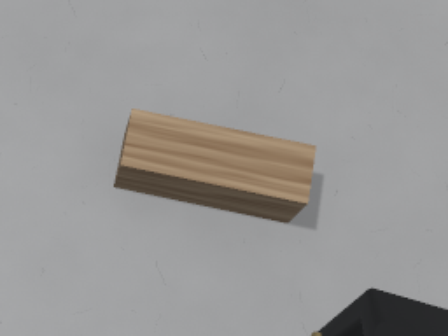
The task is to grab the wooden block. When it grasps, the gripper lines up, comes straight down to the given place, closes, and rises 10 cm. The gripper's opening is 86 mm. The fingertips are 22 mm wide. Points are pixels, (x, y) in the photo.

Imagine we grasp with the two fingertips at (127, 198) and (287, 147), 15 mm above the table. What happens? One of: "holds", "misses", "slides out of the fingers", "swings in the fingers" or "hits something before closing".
hits something before closing
